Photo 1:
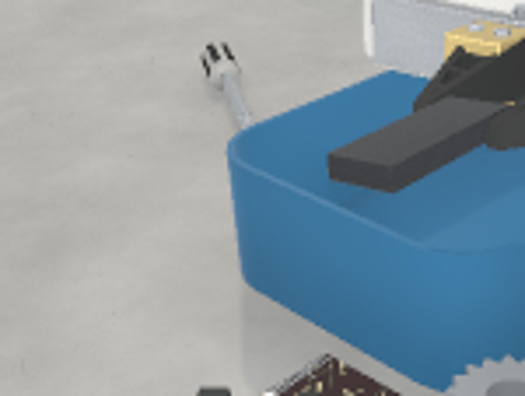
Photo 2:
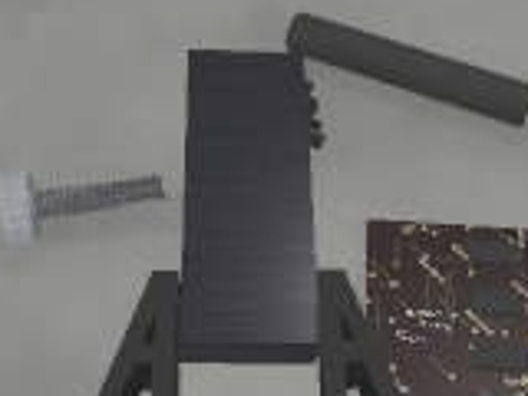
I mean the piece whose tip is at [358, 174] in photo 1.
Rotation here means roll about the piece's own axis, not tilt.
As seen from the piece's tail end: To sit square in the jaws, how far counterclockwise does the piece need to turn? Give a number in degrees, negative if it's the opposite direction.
+5
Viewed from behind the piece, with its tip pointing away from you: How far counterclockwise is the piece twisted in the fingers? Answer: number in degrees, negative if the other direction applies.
-5
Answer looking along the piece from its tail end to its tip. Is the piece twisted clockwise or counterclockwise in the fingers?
clockwise
